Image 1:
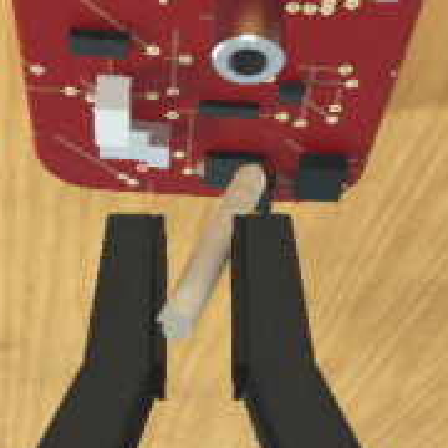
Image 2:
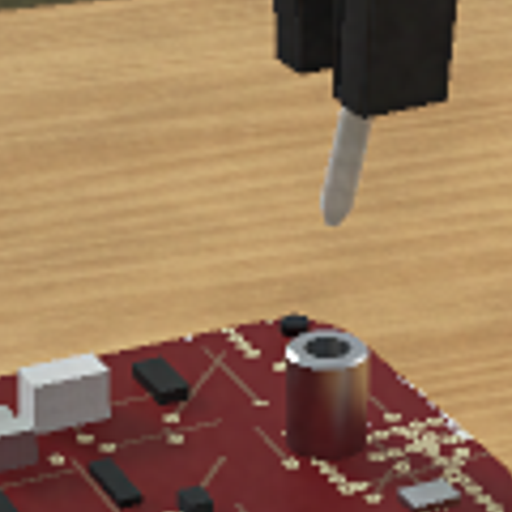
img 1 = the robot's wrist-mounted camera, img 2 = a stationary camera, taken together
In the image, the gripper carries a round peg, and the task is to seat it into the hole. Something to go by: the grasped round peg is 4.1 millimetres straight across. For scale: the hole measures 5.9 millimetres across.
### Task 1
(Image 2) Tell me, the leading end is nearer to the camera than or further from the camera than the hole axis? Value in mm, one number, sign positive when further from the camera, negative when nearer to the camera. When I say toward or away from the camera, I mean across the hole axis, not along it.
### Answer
-1.6
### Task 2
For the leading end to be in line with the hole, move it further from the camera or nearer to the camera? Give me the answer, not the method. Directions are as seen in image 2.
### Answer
further
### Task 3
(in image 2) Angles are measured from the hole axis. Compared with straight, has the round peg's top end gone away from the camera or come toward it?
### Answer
Away
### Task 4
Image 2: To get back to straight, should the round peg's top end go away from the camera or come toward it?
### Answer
Toward
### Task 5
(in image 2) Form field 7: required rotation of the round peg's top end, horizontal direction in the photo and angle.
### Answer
Left, 12°
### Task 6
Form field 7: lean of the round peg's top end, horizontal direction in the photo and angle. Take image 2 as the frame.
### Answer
Right, 12°
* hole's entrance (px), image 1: (248, 62)
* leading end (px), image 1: (256, 169)
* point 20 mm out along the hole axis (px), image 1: (244, 183)
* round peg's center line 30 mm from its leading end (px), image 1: (185, 304)
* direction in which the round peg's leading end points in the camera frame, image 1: [0.30, -0.60, 0.74]
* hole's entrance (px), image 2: (327, 347)
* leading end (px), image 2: (331, 226)
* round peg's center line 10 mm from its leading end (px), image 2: (349, 145)
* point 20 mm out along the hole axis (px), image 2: (329, 200)
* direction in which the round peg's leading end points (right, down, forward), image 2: [-0.22, 0.97, -0.07]
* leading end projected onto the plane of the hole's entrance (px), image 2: (329, 353)
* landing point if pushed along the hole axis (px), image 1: (258, 65)
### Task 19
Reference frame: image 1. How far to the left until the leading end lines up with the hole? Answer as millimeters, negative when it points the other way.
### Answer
1.5
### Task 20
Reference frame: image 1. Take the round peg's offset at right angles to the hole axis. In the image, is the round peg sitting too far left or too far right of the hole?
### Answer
Right
